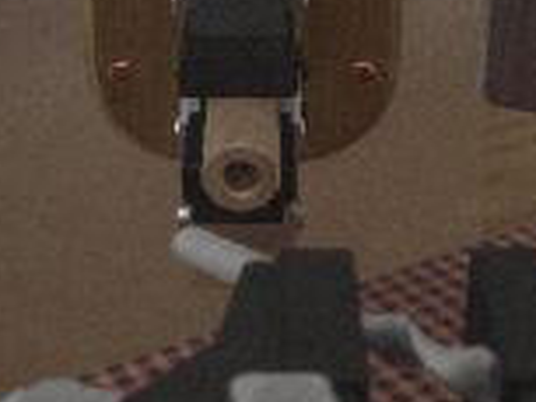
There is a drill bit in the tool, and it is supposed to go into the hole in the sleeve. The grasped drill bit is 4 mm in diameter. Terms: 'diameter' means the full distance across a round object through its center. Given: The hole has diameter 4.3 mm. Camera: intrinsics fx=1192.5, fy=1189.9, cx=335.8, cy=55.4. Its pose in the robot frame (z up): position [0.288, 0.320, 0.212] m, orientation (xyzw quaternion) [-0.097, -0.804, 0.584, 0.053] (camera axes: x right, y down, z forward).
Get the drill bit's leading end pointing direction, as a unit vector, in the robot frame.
[0.35, -0.92, -0.19]
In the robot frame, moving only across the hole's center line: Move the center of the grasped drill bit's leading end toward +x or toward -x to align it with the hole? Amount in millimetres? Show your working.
Move to the right ≈ 5.5 mm, along [-0.98, 0.15, -0.11]
Move away from the viewer ≈ 2.0 mm, along [0.10, -0.12, -0.99]
x: 5.5 × -0.98 + 2.0 × 0.1 = -5.2 mm
Answer: -x, 5.2 mm
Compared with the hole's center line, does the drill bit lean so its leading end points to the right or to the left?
left
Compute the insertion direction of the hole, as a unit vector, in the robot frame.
[-0.16, -0.98, 0.11]
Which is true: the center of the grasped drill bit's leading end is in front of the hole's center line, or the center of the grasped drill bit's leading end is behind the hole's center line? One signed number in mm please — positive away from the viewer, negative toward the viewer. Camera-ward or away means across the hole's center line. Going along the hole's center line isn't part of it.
-2.0
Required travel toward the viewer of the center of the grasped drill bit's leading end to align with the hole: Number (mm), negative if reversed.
-2.0
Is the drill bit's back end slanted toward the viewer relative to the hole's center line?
yes
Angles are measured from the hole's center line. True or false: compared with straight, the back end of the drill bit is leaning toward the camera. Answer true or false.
true
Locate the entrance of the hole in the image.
(241, 179)
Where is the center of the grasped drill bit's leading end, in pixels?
(188, 243)
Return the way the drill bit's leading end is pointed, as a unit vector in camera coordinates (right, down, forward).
[-0.54, -0.06, 0.84]
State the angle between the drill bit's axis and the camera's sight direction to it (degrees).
28 degrees
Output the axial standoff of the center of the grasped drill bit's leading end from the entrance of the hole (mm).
17.8 mm
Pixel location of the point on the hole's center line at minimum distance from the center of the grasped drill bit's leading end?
(238, 261)
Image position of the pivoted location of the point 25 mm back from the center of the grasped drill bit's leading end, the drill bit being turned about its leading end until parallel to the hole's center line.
(173, 399)
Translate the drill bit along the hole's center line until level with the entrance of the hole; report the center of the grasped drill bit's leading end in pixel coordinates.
(196, 162)
